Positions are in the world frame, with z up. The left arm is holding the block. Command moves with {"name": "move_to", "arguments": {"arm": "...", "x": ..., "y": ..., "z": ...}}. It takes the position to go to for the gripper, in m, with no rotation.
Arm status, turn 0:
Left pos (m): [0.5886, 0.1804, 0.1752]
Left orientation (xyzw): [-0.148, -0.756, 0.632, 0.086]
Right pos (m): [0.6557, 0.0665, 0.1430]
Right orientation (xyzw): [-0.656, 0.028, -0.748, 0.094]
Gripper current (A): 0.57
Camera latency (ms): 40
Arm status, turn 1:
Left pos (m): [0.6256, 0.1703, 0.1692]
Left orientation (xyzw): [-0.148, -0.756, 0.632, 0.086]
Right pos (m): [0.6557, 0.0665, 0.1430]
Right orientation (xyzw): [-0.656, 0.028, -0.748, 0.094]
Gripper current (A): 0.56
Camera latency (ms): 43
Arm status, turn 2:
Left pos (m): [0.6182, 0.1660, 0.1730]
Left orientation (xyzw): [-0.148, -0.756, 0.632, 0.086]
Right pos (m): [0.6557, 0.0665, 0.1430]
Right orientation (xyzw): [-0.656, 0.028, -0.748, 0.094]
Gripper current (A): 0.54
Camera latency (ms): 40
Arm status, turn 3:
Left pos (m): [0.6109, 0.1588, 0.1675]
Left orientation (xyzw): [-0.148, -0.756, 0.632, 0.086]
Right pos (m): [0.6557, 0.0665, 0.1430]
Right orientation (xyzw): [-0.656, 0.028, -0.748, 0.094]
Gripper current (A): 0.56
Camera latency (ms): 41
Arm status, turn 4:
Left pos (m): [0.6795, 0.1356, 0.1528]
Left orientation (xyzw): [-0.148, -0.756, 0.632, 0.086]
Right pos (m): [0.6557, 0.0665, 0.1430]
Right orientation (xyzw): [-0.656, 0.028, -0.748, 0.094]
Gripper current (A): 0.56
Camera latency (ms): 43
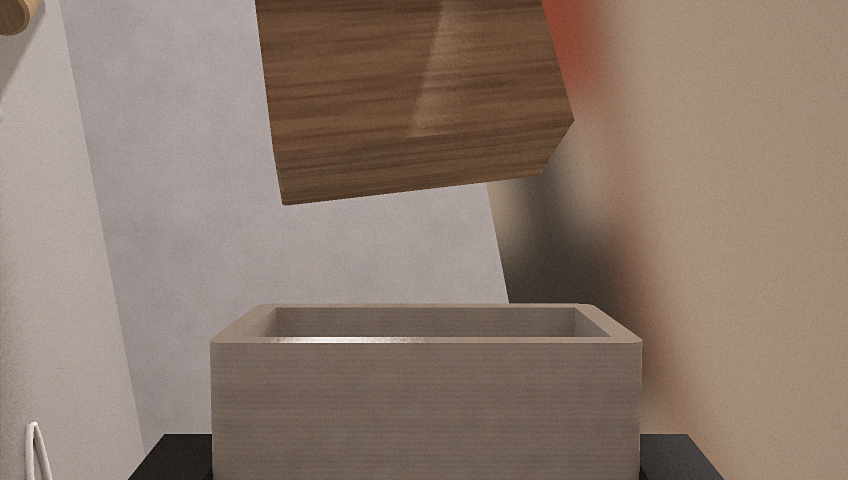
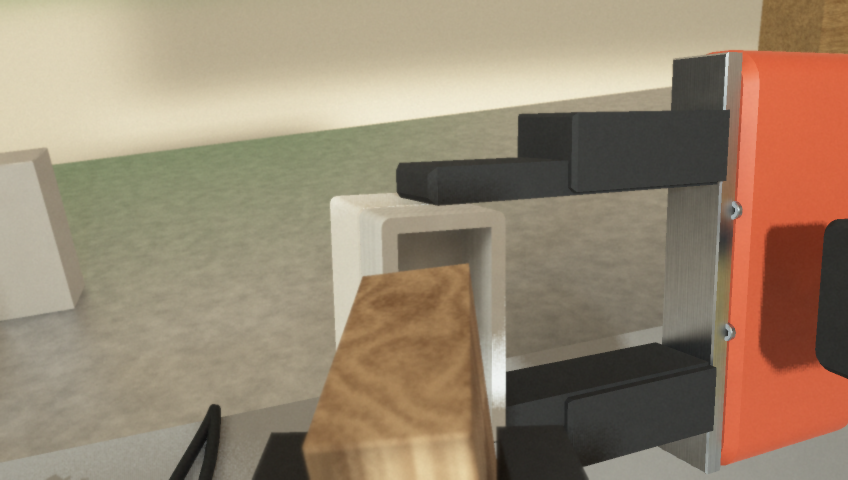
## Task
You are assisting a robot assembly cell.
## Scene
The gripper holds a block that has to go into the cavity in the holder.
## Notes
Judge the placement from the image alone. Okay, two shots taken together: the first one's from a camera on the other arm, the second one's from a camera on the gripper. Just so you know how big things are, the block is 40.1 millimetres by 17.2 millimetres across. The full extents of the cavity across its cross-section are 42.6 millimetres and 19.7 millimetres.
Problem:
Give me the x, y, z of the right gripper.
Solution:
[0.6557, 0.0665, 0.1430]

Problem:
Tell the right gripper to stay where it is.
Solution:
{"name": "move_to", "arguments": {"arm": "right", "x": 0.6557, "y": 0.0665, "z": 0.1430}}

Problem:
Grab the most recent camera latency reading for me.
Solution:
43 ms
